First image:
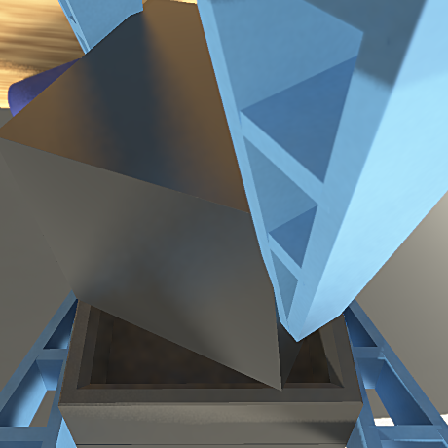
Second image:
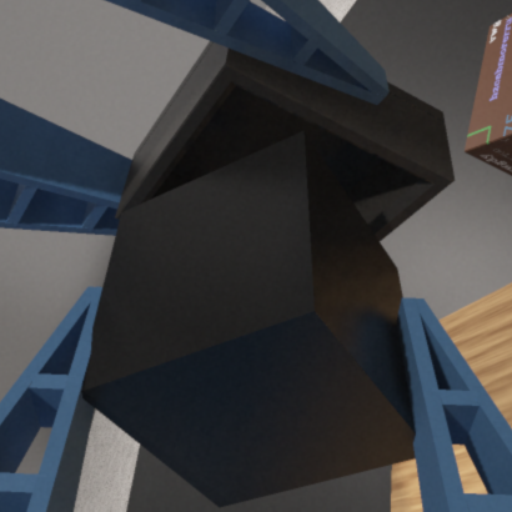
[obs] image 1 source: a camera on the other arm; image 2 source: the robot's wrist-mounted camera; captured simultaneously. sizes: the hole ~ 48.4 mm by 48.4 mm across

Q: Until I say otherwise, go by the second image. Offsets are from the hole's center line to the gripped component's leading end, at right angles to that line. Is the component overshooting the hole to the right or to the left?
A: left

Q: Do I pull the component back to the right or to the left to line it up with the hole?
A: right

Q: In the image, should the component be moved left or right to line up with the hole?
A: Right

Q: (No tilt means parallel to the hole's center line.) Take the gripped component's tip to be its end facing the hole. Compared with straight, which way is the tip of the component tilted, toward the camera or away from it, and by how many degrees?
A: Away from the camera, 6°

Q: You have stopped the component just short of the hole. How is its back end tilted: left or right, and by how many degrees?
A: Right, 3°

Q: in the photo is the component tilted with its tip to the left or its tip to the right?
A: left

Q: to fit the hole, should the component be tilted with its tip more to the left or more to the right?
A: right

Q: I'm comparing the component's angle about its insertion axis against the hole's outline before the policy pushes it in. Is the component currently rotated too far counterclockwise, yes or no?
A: No.

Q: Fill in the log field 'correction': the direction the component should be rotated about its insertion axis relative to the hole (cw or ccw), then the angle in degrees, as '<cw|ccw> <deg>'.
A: ccw 29

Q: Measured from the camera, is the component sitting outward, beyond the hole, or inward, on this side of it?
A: Outward

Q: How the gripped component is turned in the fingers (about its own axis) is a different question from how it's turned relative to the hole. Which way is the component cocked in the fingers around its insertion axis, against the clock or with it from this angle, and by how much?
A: Against the clock, 32°
